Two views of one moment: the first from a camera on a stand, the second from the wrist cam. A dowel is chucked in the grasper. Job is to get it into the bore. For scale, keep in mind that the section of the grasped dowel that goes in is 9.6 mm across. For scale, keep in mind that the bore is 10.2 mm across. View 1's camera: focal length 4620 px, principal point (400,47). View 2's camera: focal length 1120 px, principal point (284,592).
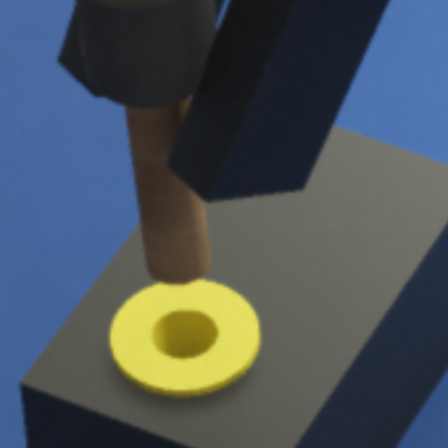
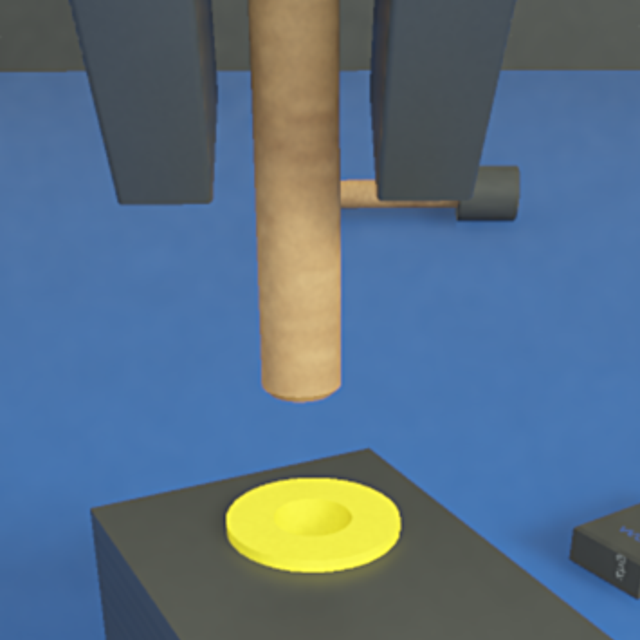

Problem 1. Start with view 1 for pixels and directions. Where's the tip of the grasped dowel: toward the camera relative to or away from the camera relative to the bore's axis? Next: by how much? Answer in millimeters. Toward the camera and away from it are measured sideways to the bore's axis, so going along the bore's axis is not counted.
toward, 1.7 mm
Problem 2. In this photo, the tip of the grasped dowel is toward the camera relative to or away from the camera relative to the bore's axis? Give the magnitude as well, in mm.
toward, 1.7 mm
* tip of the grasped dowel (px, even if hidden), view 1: (178,265)
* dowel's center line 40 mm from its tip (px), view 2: (294,22)
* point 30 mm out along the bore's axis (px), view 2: (312,285)
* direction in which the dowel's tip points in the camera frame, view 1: [0.05, 0.69, 0.72]
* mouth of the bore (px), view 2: (312,517)
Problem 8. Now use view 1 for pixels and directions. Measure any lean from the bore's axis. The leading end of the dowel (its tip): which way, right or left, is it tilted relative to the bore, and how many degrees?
Right, 2°
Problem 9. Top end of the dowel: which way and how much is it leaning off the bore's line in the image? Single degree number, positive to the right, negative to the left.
-2°
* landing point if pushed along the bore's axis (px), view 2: (302,513)
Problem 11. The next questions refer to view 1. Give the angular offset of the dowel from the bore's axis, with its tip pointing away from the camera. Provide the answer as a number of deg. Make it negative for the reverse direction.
2
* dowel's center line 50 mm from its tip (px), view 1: (148,30)
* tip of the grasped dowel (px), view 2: (301,391)
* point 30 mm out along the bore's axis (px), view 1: (174,195)
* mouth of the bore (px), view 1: (184,334)
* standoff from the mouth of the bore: 16.8 mm
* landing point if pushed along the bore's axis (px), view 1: (184,342)
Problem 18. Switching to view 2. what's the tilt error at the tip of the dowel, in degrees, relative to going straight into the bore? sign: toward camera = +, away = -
+3°
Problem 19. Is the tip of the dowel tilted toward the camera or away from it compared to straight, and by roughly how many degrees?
Toward the camera, 3°
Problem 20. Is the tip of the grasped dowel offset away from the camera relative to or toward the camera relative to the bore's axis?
away
